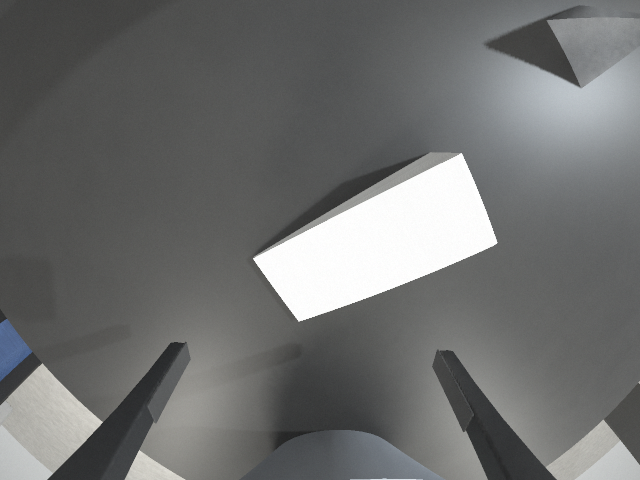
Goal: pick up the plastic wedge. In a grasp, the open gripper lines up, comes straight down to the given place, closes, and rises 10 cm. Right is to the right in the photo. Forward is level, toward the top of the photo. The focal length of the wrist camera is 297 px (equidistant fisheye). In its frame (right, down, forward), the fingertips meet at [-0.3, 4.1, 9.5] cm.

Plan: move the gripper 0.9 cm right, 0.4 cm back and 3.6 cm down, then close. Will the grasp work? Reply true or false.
false
